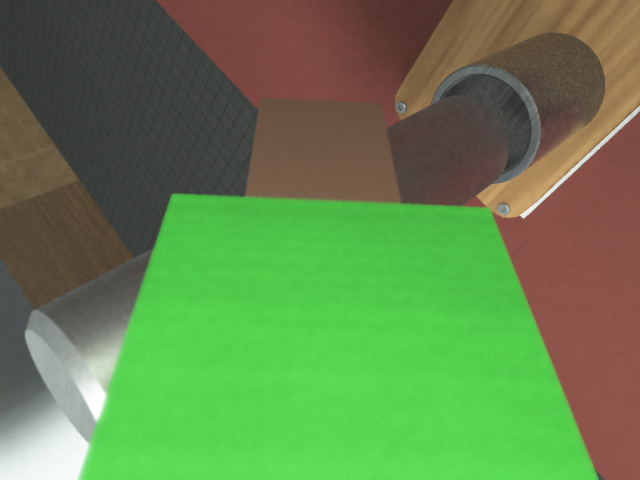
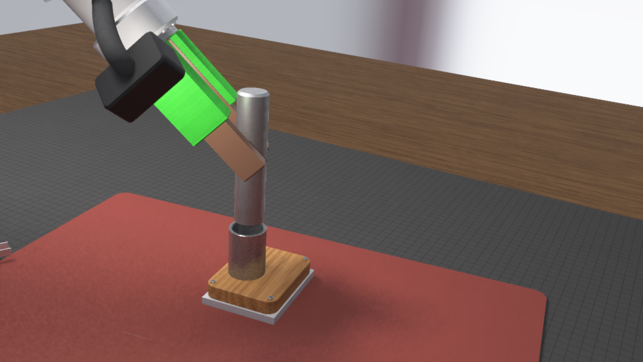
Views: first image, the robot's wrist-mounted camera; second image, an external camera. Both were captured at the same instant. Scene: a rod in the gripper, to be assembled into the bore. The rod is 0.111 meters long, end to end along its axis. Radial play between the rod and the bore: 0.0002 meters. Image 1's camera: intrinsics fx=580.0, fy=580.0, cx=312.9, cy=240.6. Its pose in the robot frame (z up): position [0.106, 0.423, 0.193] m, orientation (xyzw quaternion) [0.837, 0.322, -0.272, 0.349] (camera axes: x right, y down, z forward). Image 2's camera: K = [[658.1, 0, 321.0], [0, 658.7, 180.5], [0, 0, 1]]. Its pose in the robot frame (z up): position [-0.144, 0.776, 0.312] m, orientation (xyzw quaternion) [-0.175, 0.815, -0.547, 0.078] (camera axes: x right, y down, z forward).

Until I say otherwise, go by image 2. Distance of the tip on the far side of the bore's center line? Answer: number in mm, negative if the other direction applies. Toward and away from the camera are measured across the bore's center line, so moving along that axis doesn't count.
3.2

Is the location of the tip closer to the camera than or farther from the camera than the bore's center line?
farther

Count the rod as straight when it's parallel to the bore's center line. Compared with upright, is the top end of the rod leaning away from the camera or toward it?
away

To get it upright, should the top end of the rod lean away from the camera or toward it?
toward

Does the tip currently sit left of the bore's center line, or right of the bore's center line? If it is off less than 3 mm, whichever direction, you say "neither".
neither

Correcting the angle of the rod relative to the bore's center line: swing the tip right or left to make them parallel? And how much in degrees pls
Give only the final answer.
0°
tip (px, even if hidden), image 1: (466, 141)
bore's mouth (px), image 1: (480, 127)
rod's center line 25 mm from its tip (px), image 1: (409, 177)
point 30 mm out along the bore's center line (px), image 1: (413, 165)
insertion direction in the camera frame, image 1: [0.68, -0.41, 0.61]
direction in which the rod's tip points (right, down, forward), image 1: [0.69, -0.43, 0.59]
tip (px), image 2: (249, 221)
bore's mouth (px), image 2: (247, 227)
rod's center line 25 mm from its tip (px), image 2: (250, 193)
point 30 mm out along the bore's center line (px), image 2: (248, 194)
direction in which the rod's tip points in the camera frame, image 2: [-0.07, 0.93, 0.36]
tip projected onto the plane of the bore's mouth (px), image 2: (249, 225)
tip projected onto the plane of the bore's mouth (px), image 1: (474, 137)

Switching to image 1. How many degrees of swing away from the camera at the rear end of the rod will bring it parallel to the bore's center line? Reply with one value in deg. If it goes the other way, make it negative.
-2

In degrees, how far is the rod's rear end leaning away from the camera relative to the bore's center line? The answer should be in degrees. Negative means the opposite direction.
2
